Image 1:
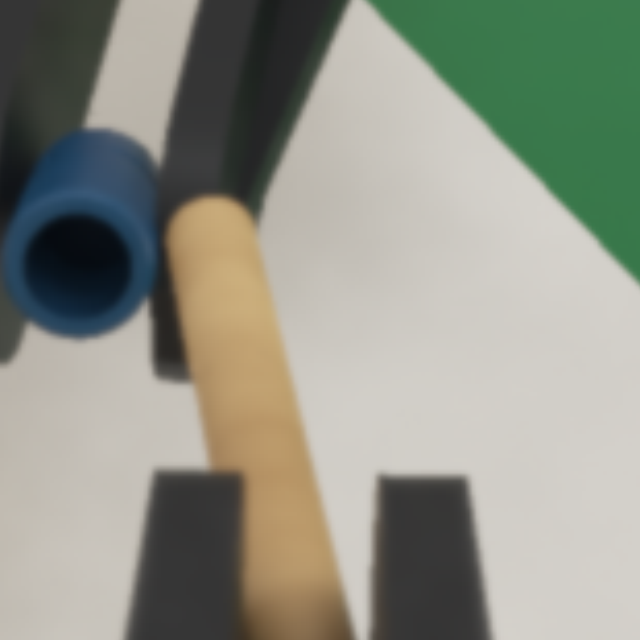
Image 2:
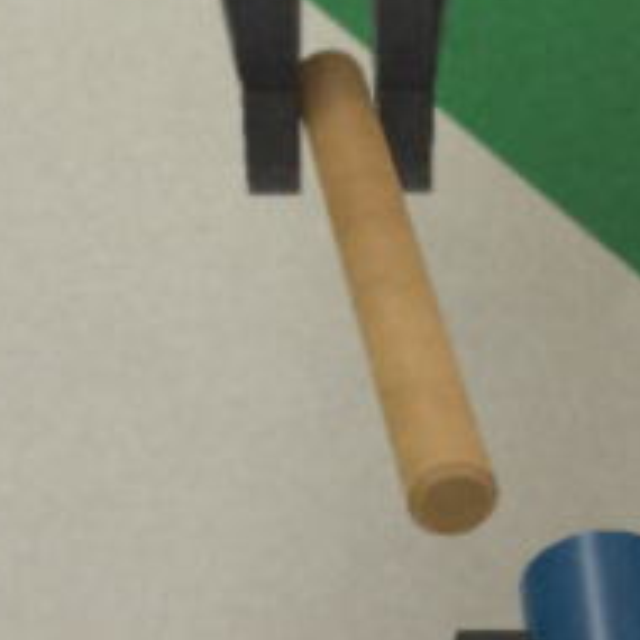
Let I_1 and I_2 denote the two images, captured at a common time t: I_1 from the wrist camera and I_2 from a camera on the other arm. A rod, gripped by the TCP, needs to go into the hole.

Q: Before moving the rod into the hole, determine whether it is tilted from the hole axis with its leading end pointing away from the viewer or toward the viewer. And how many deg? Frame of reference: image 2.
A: 12° toward
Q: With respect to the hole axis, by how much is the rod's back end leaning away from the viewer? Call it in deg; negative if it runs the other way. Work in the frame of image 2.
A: 12
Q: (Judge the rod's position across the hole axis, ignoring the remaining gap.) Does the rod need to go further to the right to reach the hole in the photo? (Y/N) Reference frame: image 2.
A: Y
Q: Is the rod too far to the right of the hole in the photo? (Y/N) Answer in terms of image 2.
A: N
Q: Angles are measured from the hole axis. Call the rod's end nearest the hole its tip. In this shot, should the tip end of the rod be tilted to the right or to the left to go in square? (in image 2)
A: It should be tilted to the left.
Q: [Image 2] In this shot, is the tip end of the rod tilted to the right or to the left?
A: It's tilted to the right.
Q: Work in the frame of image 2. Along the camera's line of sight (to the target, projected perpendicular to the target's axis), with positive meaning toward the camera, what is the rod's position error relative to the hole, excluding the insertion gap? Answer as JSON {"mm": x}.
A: {"mm": 3.5}
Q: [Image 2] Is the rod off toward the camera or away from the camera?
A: toward the camera
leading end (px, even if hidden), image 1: (210, 234)
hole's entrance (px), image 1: (77, 266)
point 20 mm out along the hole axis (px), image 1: (54, 346)
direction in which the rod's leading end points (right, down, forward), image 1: [-0.12, -0.44, 0.89]
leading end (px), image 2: (454, 505)
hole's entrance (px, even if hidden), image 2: (599, 578)
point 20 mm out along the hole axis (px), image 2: (564, 319)
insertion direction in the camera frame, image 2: [0.10, 0.76, -0.65]
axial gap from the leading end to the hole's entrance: 3.3 mm
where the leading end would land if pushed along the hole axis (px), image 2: (458, 551)
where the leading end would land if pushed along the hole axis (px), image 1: (211, 223)
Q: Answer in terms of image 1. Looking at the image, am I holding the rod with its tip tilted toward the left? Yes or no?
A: Yes
